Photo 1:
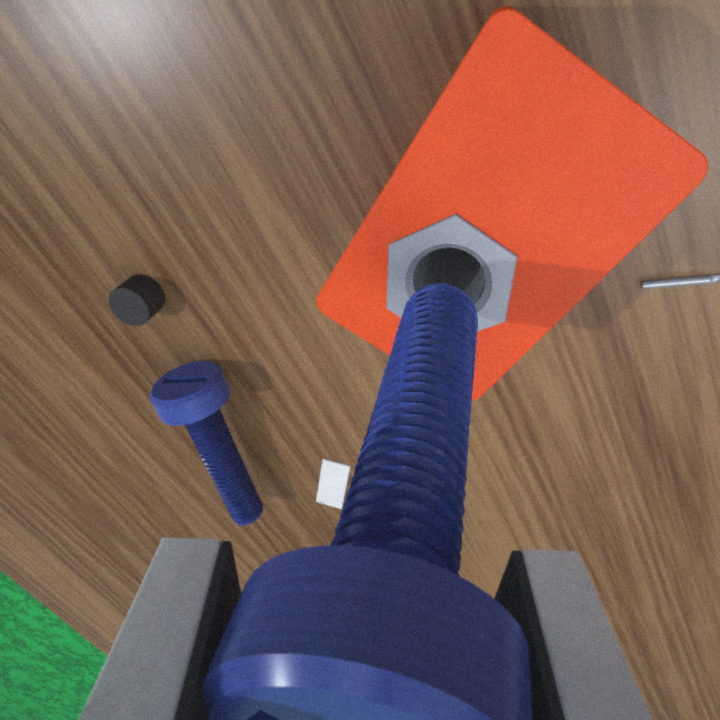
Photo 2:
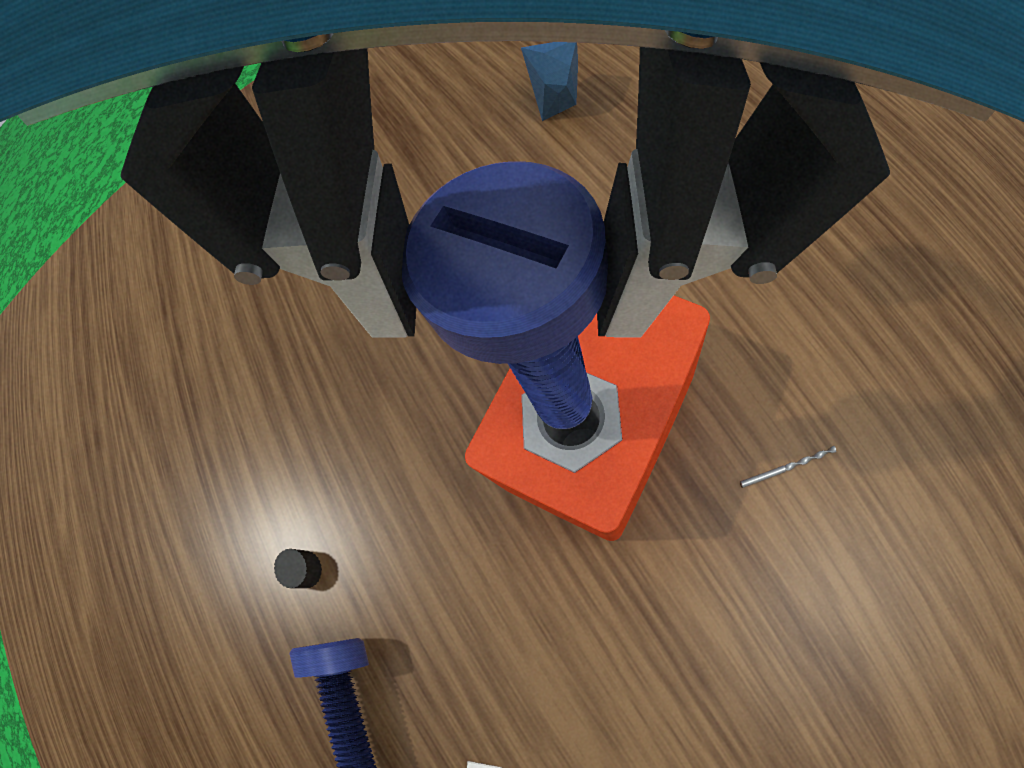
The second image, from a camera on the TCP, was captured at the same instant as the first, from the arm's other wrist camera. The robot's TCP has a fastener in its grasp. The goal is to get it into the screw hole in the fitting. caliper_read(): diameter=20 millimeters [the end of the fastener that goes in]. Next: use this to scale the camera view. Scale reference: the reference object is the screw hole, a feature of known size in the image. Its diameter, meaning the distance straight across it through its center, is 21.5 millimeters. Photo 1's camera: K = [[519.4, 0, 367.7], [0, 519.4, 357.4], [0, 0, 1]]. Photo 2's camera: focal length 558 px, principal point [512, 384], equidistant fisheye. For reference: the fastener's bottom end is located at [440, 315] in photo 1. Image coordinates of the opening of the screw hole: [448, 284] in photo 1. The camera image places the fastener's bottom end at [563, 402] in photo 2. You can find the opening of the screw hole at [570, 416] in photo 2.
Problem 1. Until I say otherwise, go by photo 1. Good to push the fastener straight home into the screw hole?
Yes. It's lined up and straight, so push it straight in.
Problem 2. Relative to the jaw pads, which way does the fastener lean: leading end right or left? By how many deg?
12 deg right
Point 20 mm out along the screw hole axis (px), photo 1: [441, 318]
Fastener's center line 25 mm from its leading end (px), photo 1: [430, 369]
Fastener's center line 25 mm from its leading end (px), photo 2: [554, 377]
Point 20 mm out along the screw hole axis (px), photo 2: [564, 400]
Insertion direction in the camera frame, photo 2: [0.20, 0.32, 0.93]
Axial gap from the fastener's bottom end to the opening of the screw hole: 1.86 cm
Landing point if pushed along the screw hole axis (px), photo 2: [569, 416]
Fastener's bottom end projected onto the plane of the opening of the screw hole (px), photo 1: [446, 284]
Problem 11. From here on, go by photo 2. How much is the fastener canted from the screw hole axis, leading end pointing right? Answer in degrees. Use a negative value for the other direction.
0
